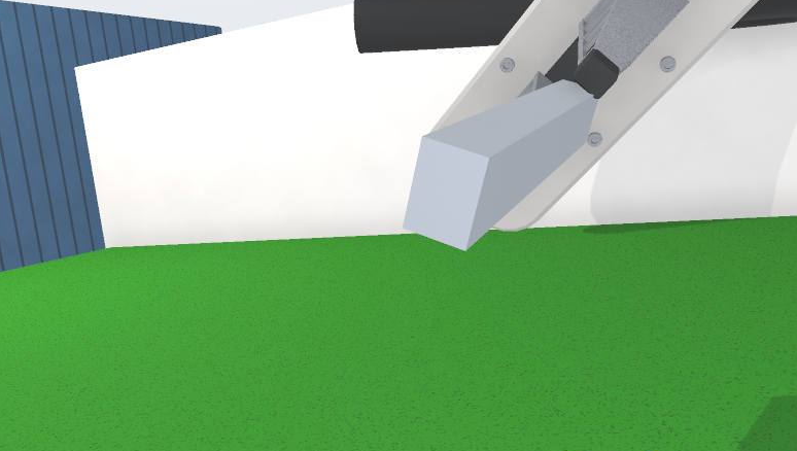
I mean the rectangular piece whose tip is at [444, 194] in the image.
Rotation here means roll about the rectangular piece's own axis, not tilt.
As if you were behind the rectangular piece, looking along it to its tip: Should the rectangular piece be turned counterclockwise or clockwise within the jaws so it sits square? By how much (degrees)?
Counterclockwise, 27°
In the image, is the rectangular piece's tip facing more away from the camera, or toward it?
Toward
